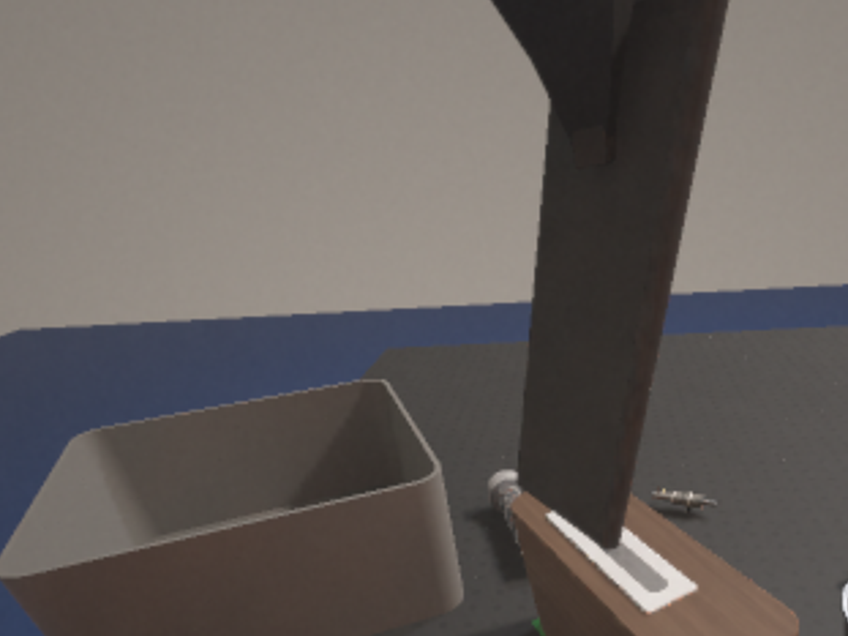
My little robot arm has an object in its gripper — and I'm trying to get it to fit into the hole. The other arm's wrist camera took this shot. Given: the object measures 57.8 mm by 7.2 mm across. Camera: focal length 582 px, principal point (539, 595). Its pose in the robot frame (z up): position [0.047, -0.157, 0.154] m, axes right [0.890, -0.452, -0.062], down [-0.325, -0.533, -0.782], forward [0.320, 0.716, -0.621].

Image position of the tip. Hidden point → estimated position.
(562, 513)
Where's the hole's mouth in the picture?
(612, 546)
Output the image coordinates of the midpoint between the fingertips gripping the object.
(615, 156)
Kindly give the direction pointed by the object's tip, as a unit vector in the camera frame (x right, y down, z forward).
[-0.11, 0.84, 0.53]
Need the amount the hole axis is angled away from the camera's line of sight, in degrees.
52
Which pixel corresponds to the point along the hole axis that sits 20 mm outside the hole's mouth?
(606, 499)
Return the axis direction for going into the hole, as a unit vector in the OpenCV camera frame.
[0.18, 0.73, 0.66]
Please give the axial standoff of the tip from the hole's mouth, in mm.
14.4
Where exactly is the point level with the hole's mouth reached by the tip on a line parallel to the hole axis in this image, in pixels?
(569, 546)
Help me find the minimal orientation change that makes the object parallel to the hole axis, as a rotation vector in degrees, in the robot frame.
[1, -19, 0]
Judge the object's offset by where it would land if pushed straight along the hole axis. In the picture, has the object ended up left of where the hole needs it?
Yes
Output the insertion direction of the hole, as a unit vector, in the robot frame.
[0.14, 0.00, -0.99]
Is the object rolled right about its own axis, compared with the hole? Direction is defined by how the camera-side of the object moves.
yes
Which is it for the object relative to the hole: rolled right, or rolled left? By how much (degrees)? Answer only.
5° right
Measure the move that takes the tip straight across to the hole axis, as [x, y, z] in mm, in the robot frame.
[11.8, -10.5, 1.6]
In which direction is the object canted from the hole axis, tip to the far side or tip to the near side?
near side
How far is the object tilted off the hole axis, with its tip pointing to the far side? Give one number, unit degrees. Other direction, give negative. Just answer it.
-10
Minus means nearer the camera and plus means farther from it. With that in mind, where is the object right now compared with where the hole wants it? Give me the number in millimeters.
+4.3 mm
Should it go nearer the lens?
Yes
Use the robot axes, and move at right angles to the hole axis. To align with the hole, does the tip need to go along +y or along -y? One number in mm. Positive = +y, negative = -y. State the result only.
-10.5
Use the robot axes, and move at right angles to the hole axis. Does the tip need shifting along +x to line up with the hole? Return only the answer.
yes
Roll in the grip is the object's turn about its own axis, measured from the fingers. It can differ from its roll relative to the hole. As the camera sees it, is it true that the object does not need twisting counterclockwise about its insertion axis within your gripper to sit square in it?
No
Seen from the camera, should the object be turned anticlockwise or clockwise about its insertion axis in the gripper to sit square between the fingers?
Anticlockwise
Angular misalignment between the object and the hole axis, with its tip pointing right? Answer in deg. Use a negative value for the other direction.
-17
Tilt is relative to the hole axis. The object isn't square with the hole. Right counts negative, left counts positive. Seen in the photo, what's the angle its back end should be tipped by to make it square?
17°
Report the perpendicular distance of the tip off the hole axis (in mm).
15.9
